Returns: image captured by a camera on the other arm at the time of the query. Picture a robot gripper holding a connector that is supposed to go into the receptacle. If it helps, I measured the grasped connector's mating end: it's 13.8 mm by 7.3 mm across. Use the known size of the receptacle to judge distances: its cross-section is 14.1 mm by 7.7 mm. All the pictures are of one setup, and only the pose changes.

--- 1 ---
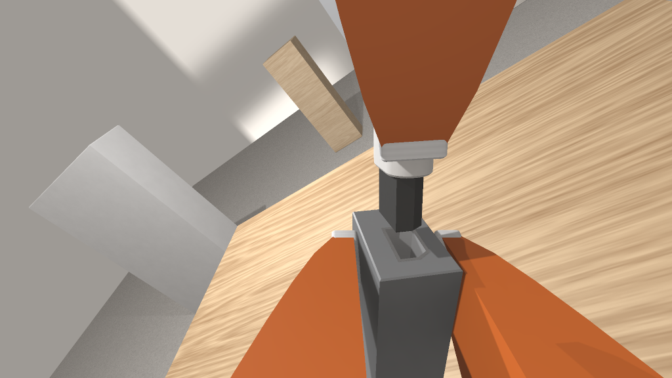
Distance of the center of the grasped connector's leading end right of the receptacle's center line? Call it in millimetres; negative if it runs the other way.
-1.8
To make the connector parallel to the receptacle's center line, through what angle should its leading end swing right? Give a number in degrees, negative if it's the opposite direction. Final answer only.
-3
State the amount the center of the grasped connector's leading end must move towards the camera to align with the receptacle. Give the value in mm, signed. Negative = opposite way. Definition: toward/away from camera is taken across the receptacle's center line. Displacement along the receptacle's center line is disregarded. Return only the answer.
-2.3
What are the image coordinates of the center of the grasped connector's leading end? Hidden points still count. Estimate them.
(400, 220)
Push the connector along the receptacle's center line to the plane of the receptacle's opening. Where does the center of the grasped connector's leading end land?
(398, 245)
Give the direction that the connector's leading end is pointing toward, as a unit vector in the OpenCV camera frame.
[0.04, 0.95, 0.31]

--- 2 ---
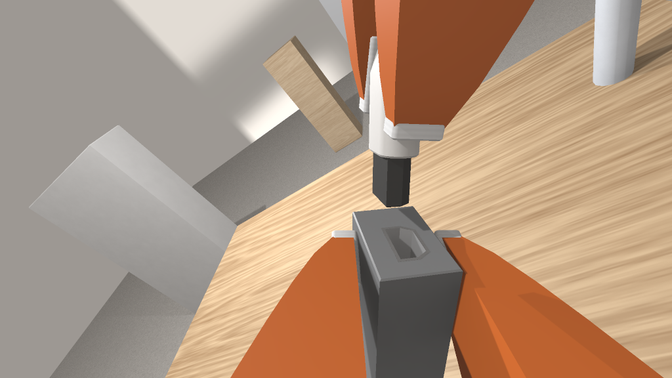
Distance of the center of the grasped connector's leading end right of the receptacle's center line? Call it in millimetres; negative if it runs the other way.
-4.9
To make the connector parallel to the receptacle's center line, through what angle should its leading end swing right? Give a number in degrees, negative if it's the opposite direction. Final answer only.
-1
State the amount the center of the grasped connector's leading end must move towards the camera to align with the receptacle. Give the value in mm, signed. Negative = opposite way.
9.9
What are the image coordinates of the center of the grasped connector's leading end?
(390, 199)
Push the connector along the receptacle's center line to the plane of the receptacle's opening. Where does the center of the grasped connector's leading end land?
(389, 221)
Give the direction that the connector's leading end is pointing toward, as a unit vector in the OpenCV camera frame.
[0.01, 0.96, 0.28]

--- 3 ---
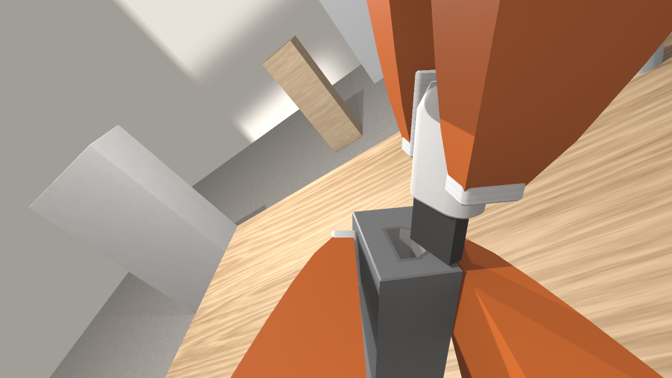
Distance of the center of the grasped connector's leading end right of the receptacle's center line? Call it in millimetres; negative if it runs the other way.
8.6
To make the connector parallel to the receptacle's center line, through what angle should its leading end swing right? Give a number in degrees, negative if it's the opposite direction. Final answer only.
0
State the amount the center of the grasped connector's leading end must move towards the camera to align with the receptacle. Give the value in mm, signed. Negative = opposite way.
-1.0
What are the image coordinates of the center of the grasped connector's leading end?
(438, 247)
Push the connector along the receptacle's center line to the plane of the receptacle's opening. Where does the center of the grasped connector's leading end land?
(438, 248)
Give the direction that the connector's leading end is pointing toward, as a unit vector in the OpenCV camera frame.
[0.03, 0.90, 0.43]

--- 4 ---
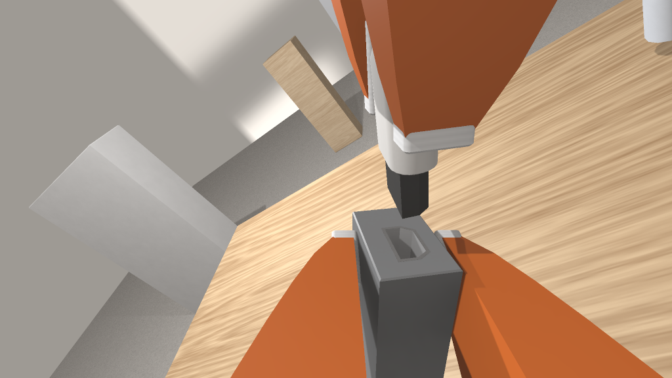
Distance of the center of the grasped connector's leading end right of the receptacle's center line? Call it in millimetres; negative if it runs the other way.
-0.3
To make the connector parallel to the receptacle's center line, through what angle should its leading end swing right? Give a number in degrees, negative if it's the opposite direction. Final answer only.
-5
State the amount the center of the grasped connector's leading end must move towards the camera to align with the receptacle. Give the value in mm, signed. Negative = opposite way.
1.6
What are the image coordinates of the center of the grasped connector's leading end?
(408, 199)
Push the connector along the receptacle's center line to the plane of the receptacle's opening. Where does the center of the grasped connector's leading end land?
(404, 238)
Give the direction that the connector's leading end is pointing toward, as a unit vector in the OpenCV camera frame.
[0.16, 0.80, 0.58]
